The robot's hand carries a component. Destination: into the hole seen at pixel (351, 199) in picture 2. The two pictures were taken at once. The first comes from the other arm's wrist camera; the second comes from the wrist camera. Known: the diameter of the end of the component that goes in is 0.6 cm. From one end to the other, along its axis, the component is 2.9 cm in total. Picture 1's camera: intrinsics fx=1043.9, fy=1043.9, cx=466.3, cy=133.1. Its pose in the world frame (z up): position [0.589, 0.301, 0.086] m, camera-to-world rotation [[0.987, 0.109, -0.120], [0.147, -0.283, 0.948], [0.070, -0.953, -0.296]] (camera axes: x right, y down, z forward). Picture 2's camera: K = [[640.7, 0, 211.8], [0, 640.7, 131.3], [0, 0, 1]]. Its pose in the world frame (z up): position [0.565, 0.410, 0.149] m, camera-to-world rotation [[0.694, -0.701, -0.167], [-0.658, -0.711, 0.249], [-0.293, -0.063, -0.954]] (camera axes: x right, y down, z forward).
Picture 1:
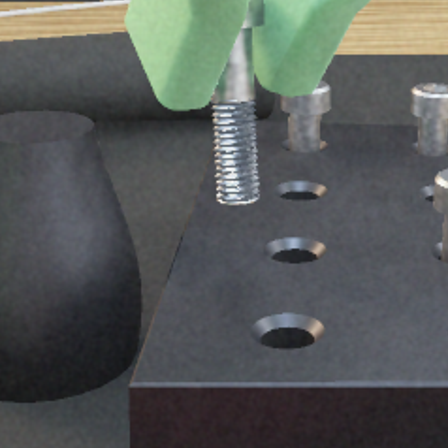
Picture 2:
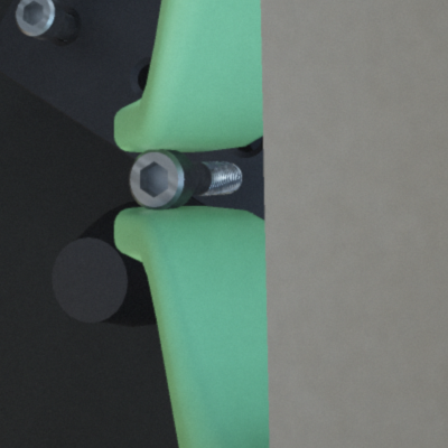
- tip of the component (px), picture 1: (238, 200)
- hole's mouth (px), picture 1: (287, 330)
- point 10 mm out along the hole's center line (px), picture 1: (289, 256)
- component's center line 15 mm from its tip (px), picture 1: (233, 94)
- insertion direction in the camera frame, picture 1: [-0.07, 0.95, 0.30]
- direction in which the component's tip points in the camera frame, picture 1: [0.00, 0.98, 0.21]
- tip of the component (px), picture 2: (228, 178)
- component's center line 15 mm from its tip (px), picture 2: (194, 178)
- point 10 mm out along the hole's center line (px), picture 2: (346, 201)
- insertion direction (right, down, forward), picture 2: [0.29, 0.06, 0.95]
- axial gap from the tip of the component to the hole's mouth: 9.0 mm
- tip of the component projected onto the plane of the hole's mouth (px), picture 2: (240, 177)
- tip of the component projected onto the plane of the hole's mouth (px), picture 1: (238, 259)
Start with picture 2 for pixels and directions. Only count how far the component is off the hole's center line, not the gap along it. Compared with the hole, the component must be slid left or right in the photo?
Right
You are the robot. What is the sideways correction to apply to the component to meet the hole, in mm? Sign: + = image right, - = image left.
+22.0 mm
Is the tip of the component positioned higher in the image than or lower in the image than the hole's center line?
higher
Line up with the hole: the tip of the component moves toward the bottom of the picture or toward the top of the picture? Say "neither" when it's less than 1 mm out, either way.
down
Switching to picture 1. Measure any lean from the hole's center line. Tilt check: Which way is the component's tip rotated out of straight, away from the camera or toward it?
The tip is rotated 6° toward the camera.
